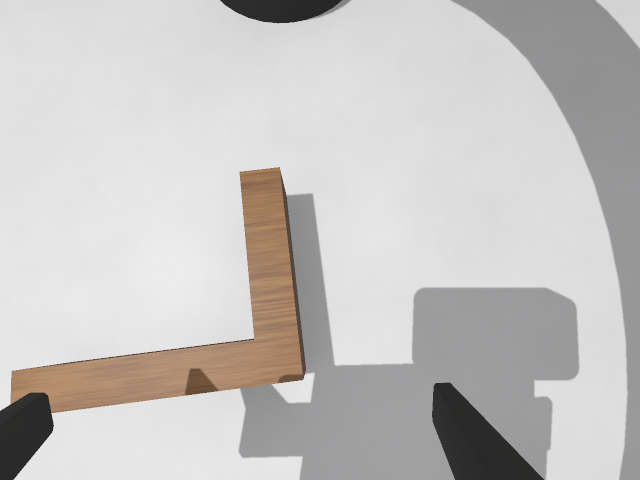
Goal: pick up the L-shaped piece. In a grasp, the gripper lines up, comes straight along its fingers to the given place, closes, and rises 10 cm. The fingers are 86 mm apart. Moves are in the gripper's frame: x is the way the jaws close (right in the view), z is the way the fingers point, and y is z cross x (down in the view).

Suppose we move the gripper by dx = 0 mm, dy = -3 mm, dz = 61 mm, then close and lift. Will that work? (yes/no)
yes

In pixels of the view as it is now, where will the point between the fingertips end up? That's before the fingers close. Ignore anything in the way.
[271, 295]

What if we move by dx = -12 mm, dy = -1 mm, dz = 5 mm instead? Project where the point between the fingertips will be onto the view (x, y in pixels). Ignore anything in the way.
[197, 389]

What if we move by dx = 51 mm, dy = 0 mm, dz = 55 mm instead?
[411, 307]

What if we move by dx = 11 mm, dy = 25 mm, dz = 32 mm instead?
[300, 412]

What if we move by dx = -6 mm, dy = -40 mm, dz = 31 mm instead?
[229, 211]

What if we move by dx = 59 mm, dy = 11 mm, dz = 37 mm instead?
[445, 360]

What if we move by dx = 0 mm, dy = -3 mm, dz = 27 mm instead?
[258, 336]
